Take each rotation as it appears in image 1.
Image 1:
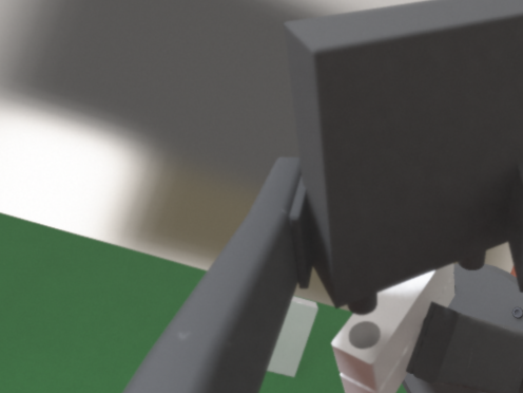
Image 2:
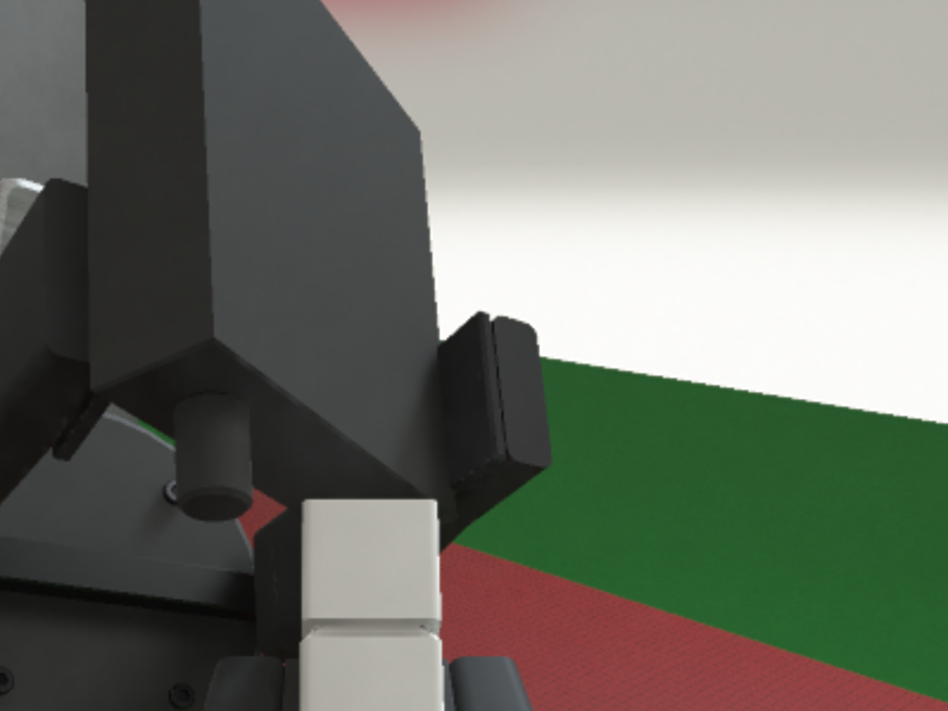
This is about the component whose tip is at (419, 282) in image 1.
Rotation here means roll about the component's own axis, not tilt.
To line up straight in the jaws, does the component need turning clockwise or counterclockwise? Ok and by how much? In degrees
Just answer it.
clockwise, 29 deg

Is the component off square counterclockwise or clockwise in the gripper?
counterclockwise
